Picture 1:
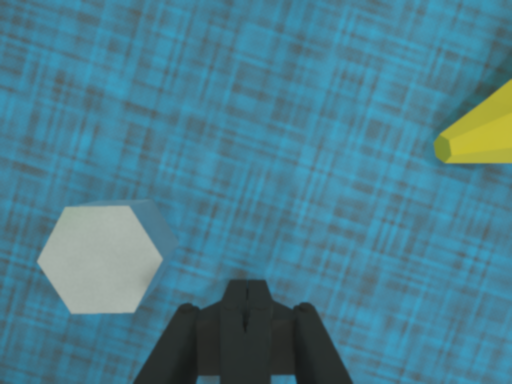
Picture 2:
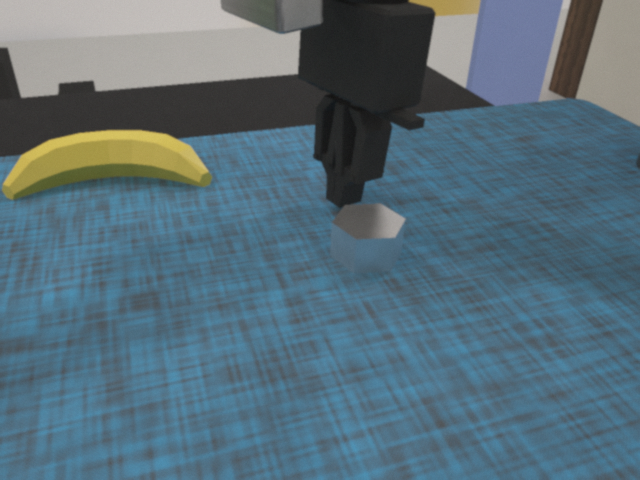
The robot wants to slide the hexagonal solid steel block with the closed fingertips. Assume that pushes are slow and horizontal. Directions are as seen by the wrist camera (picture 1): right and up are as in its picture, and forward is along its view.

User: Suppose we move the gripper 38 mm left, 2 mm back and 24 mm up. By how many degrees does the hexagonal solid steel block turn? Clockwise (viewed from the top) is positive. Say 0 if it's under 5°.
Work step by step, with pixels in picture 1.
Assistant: The push goes from (248, 301) to (158, 246).
In picture 1, it goes mostly left.
The center of mass is at (115, 251). Projected to the push's height, it's at (122, 247).
The push's line passes above the center of mass.
Pushing left, above the center of mass, turns it counterclockwise.
Answer: -27
